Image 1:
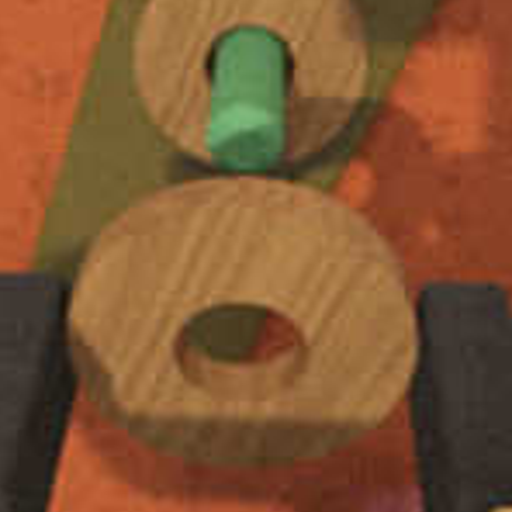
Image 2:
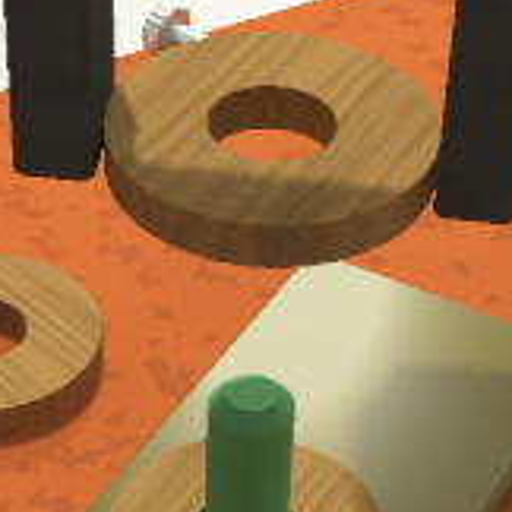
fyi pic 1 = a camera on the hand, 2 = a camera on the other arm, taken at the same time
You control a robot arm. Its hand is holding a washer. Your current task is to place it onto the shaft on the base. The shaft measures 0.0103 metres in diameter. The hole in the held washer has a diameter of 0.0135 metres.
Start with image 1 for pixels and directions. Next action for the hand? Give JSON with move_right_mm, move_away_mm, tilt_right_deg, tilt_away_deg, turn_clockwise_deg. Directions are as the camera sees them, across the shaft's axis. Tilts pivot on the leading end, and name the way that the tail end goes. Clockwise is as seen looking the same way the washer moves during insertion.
{"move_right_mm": -1.1, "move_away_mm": -0.7, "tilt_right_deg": 0, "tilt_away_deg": 0, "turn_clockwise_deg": 0}
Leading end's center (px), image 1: [242, 318]
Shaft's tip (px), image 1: [244, 148]
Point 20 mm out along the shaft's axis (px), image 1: [238, 239]
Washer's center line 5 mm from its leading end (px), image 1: [241, 350]
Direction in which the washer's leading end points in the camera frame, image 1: [0.04, -0.65, 0.76]
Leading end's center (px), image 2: [270, 166]
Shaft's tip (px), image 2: [251, 392]
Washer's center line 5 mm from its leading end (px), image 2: [271, 126]
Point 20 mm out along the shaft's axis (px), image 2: [257, 256]
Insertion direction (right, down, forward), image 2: [-0.03, 0.74, 0.67]
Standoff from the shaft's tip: 32.7 mm
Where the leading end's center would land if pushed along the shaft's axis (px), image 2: [259, 397]
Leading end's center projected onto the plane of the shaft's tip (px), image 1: [252, 154]
